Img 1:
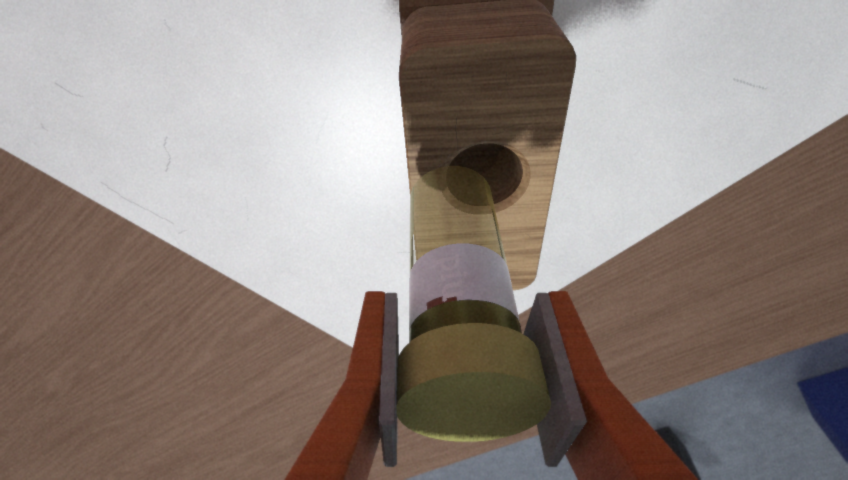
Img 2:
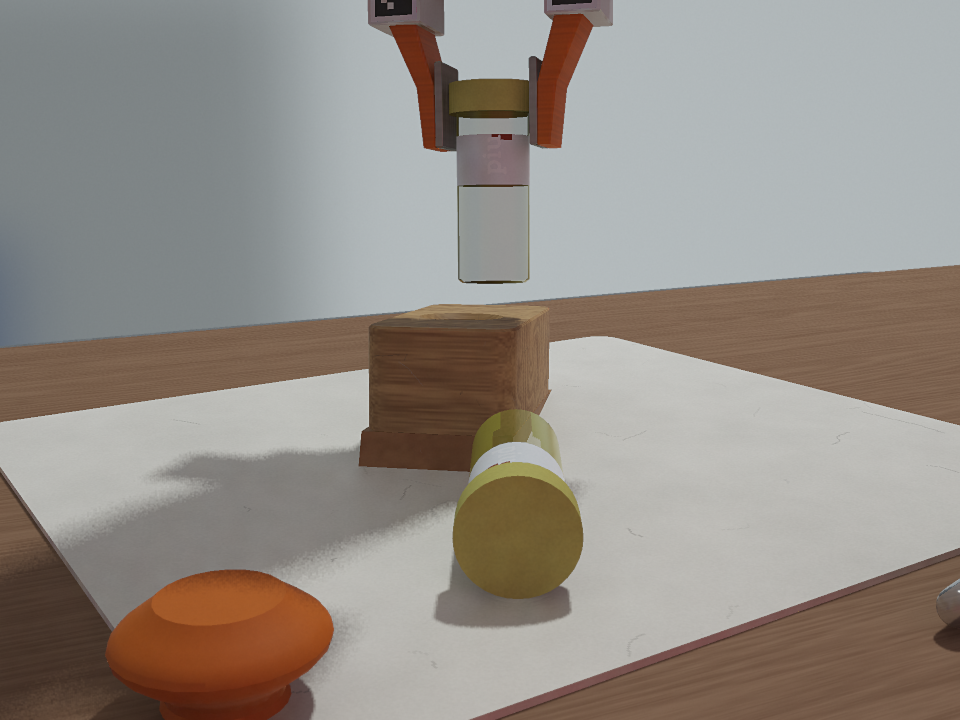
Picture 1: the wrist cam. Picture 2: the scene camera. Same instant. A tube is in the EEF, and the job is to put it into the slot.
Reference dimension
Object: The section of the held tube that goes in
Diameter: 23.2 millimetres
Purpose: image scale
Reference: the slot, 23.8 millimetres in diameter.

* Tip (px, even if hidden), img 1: (450, 197)
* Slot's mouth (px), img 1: (484, 180)
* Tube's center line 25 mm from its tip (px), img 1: (456, 261)
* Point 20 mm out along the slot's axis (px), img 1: (492, 223)
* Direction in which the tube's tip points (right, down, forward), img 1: [0.01, -0.69, 0.72]
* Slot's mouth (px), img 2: (461, 316)
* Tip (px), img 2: (493, 282)
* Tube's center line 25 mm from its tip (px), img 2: (493, 204)
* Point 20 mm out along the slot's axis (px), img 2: (462, 255)
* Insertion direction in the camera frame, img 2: [-0.01, 0.99, 0.12]
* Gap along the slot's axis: 12 mm
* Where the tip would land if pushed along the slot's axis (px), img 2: (493, 318)
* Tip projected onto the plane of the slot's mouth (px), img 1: (448, 174)
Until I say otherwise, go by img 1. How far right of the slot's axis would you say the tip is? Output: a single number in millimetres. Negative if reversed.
-11
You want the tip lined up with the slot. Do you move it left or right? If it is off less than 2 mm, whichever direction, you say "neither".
Right
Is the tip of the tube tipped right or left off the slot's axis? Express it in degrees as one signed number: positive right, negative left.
-1
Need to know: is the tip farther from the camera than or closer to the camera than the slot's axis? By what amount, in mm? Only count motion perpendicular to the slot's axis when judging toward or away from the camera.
4 mm closer
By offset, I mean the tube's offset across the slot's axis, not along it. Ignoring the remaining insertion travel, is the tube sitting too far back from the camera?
No.
